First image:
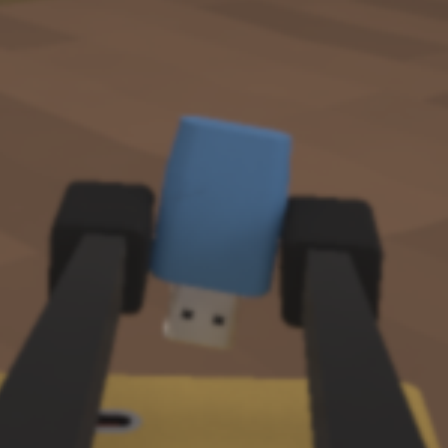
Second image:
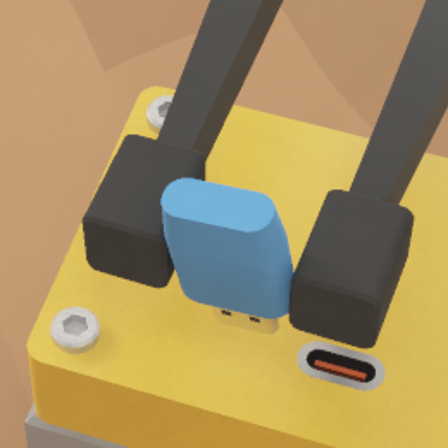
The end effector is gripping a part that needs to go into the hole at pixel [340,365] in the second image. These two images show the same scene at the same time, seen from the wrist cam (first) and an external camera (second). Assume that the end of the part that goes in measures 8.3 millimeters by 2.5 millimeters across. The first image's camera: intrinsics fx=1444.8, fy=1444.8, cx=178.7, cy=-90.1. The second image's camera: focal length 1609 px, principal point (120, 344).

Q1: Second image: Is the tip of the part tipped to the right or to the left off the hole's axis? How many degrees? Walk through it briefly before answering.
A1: Tip at (247, 321)
20 mm back along its center line: (224, 231)
If it were straight, that would be at (255, 222)
The difference has a component of 29.7 px to the left
At about 8.93 px/mm, that's 29.7 / 8.93 = 3.3 mm
Its top leans asin(3.3 / 20) = 9° that way, so its tip points to the right
Answer: right, 9°
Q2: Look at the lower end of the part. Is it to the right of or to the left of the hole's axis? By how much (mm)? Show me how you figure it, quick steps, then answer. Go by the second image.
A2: Tip at (247, 321), hole at (340, 365)
Gap along the axis ≈ 8.5 mm
Pushed straight in, it lands at (244, 358)
Its miss has a component of 96.8 px to the left
Scale that way ≈ 7.93 px/mm
Offset = 96.8 / 7.93 = 12.2 mm
Answer: left, 12.2 mm
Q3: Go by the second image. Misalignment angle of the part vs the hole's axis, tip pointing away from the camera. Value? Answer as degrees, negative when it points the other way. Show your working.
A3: Tip at (247, 321)
20 mm back along its center line: (224, 231)
If it were straight, that would be at (255, 222)
The difference has a component of 11.6 px nearer to the camera
At about 7.13 px/mm, that's 11.6 / 7.13 = 1.6 mm
Its top leans asin(1.6 / 20) = 5° that way, so its tip points further from the camera
Answer: 5
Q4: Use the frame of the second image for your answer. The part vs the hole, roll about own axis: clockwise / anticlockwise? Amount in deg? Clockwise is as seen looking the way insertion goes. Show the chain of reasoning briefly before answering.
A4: Across its tip, its midline runs from (216, 314) to (279, 328)
Matched to the hole, that would run from (215, 315) to (279, 327)
So it's rolled about 2° clockwise
Answer: clockwise, 2°
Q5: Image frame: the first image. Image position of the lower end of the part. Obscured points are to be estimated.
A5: (198, 342)
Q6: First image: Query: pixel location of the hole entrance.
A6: (92, 420)
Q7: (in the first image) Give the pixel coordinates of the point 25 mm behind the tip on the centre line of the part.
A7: (235, 130)
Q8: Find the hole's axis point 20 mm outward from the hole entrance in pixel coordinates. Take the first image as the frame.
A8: (95, 253)
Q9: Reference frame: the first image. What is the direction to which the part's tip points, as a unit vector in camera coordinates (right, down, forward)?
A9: [-0.17, 0.98, 0.03]
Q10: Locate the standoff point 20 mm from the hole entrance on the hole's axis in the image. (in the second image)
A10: (357, 273)
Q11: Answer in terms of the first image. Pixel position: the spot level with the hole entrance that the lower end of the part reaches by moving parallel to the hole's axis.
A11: (196, 411)
